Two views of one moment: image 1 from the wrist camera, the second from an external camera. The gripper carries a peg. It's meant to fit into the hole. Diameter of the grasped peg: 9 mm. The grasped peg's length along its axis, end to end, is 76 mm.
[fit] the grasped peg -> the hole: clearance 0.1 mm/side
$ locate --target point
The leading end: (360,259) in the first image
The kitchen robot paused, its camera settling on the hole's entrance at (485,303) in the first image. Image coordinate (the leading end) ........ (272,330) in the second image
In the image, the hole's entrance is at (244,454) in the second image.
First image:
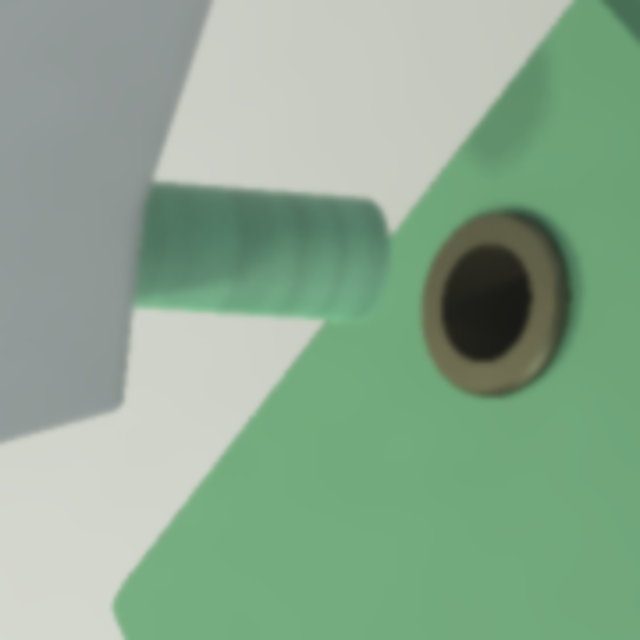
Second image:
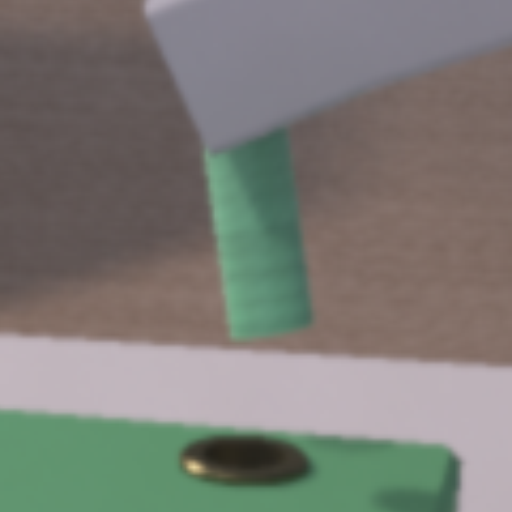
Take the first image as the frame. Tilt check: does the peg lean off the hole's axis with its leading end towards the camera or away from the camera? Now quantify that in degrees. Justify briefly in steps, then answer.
If it were straight, the peg would be seen about 48° from end-on
It's seen about 63° from end-on
Its tail end leans 63 - 48 = 15° away from the camera, so its leading end points towards the camera
So: towards, 15 degrees
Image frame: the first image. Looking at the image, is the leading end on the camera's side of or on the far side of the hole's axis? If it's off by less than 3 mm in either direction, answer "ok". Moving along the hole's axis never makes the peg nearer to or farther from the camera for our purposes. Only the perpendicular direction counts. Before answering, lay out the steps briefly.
The first image: leading end at (360,259), hole at (485,303)
The second image: leading end at (272,330), hole at (244,454)
Let g be the gap along the axis, d the offset away from the first image's camera, and s the offset downward in the first image
s ≈ -1.7 mm
In the first image it looks 8.9 mm out along the axis: 0.69 g + 0.72 d + 0.01 s = 8.9
In the second image it looks 13.4 mm out along the axis: 0.94 g + 0.28 d - 0.17 s = 13.4
Solving: g = 14.4 mm, d = -1.4 mm
So: ok
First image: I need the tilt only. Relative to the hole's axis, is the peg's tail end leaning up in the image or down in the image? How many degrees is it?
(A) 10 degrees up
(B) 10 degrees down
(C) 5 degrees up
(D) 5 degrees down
D
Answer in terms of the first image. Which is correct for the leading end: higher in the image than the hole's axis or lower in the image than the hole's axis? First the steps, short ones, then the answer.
Leading end at (360,259), hole at (485,303)
Gap along the axis ≈ 14.3 mm
Pushed straight in, it lands at (501,282)
Its miss has a component of 22.8 px up in the image
Scale that way ≈ 13.2 px/mm
Offset = 22.8 / 13.2 = 1.7 mm
So: higher
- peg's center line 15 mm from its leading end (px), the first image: (164,246)
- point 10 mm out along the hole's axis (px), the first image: (387,288)
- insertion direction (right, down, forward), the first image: [0.86, 0.12, 0.49]
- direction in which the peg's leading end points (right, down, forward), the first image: [0.97, 0.06, 0.25]
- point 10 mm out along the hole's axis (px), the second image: (250,366)
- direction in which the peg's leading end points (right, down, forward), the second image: [0.17, 0.95, 0.26]
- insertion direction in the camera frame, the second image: [0.00, 0.89, 0.45]
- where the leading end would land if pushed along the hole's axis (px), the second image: (264,456)
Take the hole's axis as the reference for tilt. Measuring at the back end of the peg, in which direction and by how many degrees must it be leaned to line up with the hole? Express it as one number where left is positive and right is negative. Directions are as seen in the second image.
-12°
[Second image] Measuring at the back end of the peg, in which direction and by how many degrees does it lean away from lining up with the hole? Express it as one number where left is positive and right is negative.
+12°
